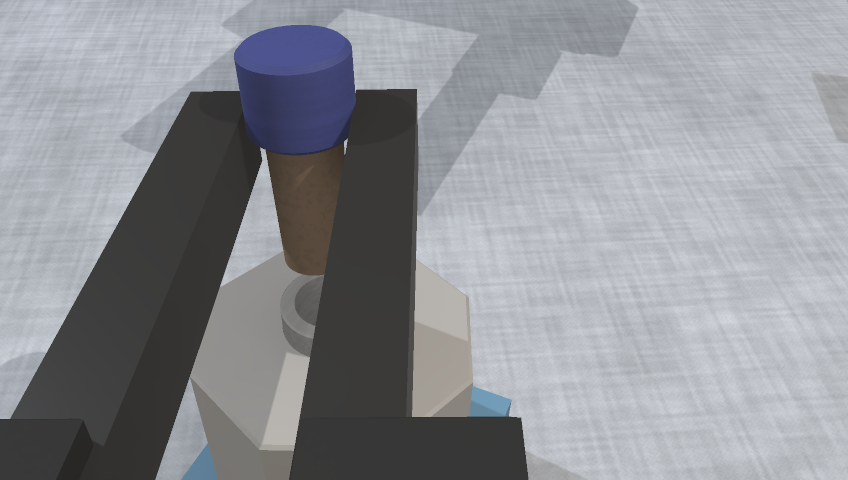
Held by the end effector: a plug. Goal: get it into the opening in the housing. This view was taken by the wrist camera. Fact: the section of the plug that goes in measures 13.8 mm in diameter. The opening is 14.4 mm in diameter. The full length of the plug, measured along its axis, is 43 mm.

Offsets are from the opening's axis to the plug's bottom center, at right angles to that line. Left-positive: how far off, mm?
1.8 mm

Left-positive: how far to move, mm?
-1.8 mm

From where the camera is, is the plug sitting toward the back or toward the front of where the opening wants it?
back

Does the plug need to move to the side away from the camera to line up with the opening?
No

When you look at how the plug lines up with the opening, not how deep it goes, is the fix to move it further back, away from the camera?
No

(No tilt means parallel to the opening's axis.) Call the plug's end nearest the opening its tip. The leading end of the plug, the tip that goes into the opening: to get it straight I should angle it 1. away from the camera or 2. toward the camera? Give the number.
1

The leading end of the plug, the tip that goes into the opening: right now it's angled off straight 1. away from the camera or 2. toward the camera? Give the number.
2

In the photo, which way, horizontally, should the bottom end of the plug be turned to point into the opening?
Left
